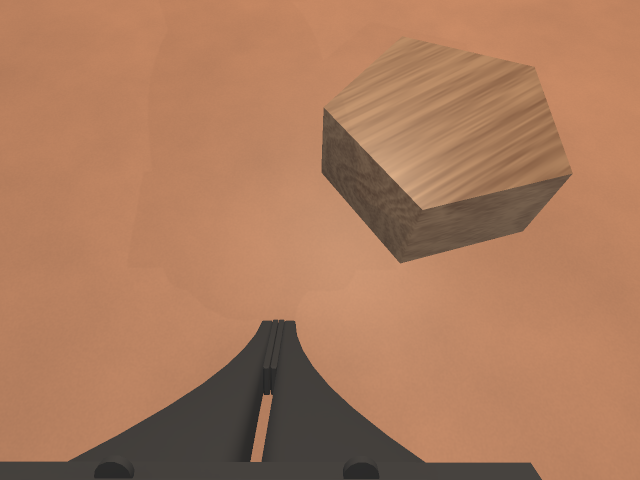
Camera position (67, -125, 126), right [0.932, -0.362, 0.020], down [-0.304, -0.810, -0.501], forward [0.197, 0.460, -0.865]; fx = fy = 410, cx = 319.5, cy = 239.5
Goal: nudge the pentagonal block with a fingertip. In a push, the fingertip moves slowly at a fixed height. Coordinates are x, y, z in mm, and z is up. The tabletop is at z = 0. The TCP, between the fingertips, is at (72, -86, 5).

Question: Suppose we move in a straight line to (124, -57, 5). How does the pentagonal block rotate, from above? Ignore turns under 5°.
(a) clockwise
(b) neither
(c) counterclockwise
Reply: b

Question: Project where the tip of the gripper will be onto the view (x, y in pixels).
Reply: (393, 208)

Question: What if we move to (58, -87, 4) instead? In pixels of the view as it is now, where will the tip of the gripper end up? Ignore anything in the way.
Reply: (236, 351)
